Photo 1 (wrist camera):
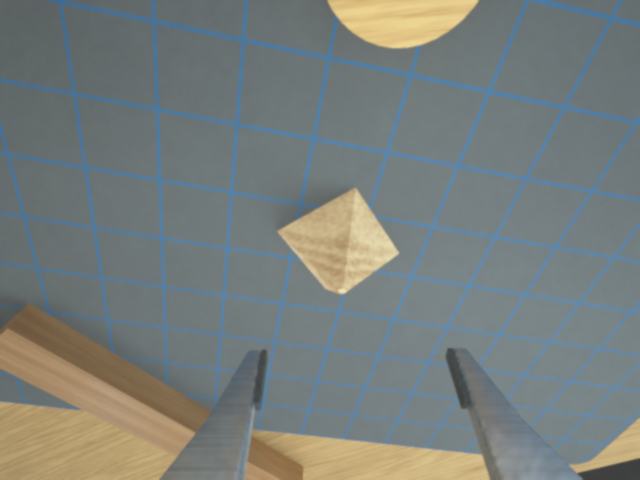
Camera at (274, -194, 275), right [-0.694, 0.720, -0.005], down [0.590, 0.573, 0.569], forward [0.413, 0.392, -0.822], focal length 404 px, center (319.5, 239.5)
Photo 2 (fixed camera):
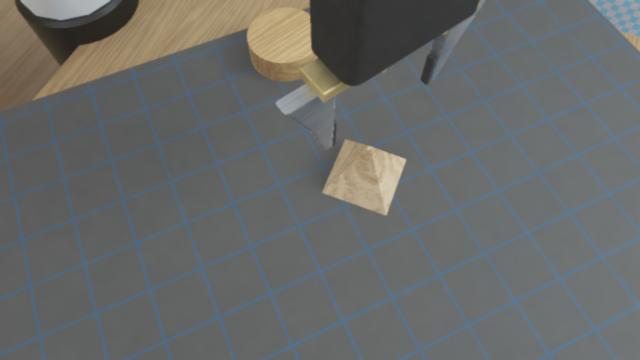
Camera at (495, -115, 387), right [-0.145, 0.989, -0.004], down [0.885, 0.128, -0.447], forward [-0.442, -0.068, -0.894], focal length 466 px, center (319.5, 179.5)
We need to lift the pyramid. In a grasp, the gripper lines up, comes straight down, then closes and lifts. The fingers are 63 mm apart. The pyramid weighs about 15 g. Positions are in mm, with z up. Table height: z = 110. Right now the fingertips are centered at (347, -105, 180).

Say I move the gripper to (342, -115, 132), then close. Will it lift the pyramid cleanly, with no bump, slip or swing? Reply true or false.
false
